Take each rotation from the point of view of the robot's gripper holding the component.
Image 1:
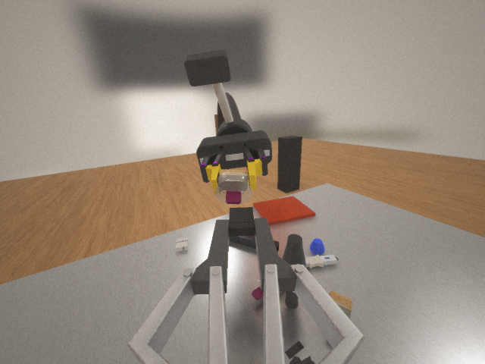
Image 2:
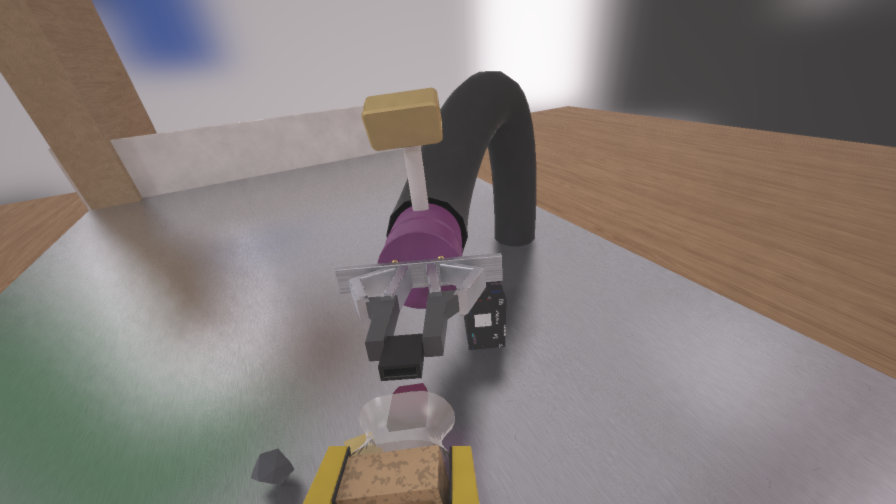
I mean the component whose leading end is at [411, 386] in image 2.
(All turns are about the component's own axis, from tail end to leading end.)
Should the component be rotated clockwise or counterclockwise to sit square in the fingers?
clockwise

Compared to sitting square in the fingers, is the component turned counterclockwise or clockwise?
counterclockwise
